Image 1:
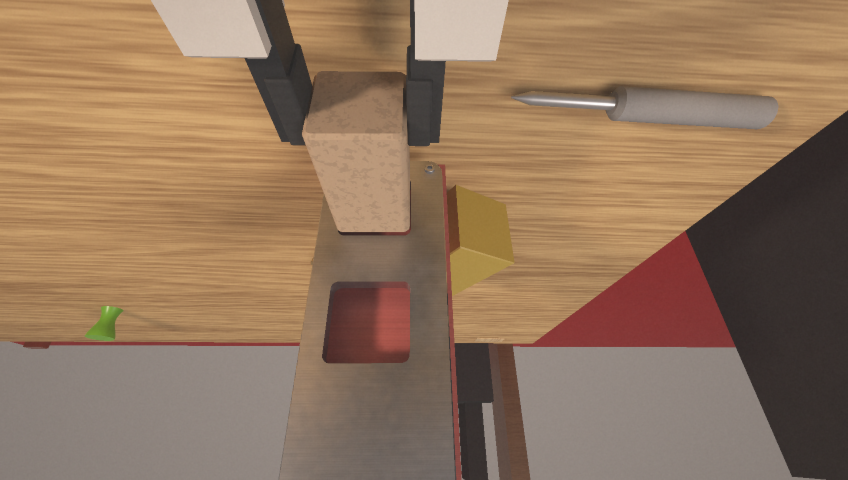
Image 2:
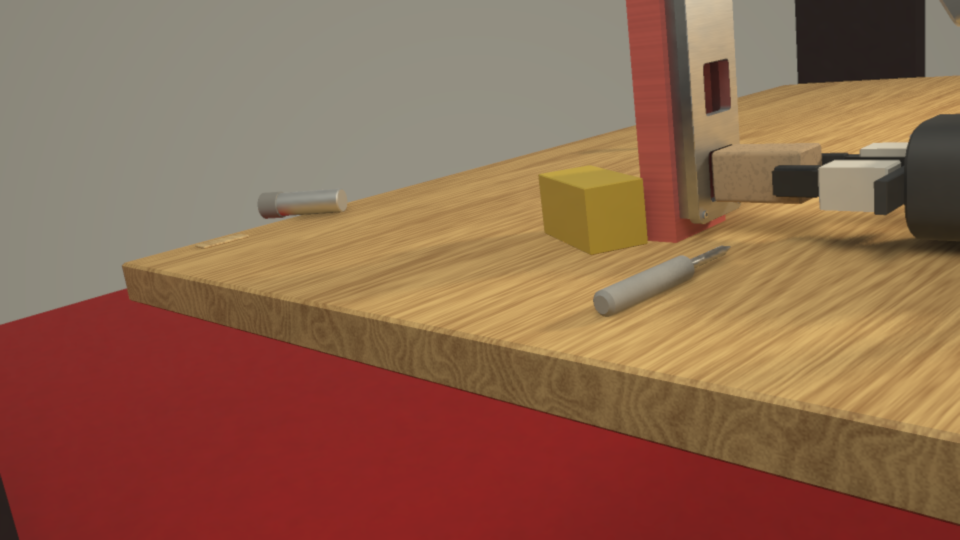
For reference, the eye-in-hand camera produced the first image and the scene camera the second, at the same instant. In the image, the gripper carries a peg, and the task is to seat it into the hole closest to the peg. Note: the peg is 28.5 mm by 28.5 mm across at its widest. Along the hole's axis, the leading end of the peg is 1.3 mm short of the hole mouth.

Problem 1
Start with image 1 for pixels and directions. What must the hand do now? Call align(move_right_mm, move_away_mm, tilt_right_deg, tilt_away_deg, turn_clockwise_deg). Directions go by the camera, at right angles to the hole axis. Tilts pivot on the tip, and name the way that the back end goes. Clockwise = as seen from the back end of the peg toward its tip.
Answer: align(0.2, 0.0, 0, 0, 0)
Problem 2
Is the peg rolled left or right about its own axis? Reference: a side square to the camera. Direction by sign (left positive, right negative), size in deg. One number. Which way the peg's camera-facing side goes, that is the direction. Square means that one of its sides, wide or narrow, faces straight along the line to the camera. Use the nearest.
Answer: +11
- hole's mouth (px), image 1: [376, 205]
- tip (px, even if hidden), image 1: [375, 203]
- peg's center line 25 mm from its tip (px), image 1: [368, 162]
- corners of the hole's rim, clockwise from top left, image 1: [344, 177], [411, 178], [410, 235], [337, 235]
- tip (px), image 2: [724, 172]
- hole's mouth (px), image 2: [722, 172]
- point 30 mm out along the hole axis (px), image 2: [772, 173]
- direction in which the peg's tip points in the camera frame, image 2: [-0.72, -0.08, 0.68]
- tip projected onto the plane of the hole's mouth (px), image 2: [722, 172]
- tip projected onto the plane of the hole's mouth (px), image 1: [375, 205]
